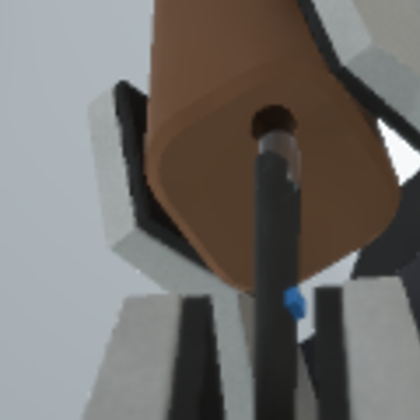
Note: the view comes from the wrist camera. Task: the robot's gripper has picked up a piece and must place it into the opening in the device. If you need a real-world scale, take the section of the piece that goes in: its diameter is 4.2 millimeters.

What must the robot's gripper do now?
Swing the piece's rear end 6° right and 3° toward the camera, pivoting on its tip. Shift the piece 1.5 mm toward the camera. Then push it straight in.
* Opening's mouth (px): [273, 125]
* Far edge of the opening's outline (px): [276, 145]
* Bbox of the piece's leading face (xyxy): [258, 130, 298, 164]
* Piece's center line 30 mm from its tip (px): [275, 364]
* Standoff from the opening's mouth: 1.9 mm
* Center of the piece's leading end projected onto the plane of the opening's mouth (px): [276, 138]
